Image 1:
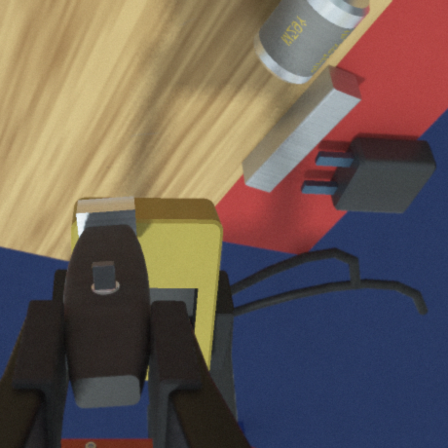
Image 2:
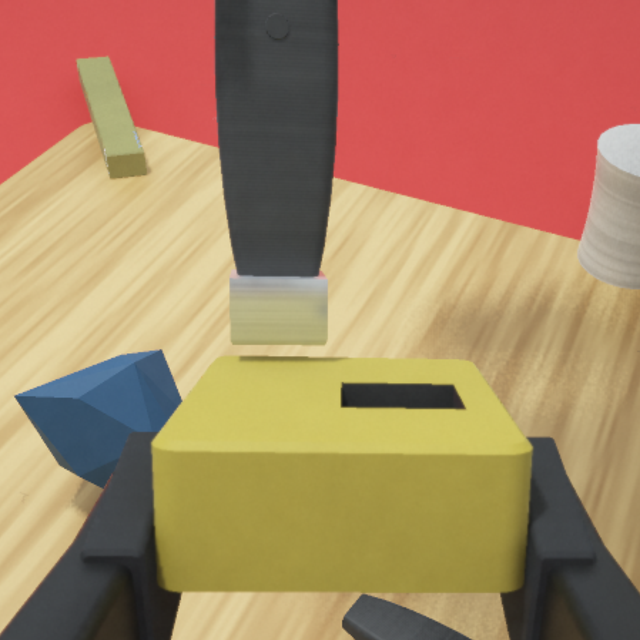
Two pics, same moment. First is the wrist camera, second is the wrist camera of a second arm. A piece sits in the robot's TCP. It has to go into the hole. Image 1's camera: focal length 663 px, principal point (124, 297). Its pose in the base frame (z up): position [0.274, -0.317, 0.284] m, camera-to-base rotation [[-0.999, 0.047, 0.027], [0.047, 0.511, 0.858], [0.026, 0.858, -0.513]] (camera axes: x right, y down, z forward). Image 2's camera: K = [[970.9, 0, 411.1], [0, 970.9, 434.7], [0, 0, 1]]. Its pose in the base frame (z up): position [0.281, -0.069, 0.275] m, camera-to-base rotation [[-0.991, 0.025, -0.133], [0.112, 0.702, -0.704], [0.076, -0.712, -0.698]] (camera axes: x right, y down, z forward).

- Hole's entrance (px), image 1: (169, 311)
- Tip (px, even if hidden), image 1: (108, 223)
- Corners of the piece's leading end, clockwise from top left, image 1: (79, 200), (132, 196), (135, 244), (84, 248)
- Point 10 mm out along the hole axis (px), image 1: (172, 331)
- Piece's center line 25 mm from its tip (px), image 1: (107, 267)
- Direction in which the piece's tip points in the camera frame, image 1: [-0.02, -0.49, 0.87]
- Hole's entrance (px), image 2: (400, 395)
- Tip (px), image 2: (278, 338)
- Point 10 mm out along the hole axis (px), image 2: (402, 315)
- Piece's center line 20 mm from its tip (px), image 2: (277, 200)
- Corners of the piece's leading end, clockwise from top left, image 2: (235, 331), (319, 331), (324, 345), (232, 344)
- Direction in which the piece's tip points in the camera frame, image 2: [-0.03, 0.97, 0.25]
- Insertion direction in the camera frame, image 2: [-0.03, 0.97, 0.25]
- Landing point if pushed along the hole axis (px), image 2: (278, 354)
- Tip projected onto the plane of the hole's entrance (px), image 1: (108, 219)

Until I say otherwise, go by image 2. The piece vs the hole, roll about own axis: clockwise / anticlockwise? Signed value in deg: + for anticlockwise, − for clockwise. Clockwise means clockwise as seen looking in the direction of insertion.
+5

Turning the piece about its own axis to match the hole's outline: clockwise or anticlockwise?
Clockwise

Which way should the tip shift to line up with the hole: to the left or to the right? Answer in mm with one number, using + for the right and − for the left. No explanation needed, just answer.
+16.6

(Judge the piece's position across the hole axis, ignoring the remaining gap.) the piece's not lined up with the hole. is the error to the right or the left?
to the left

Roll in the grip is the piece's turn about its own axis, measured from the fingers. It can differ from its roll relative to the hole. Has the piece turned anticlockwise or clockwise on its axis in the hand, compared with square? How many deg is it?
5° anticlockwise

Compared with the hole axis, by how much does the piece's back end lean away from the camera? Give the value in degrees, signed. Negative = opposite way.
0

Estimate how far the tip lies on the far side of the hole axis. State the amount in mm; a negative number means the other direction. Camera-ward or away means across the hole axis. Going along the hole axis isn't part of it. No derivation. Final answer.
+27.4

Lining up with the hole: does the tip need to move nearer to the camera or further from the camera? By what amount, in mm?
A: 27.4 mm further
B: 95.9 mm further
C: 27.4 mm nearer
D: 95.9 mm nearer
C

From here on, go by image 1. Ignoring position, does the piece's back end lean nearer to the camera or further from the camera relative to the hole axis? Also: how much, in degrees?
0°
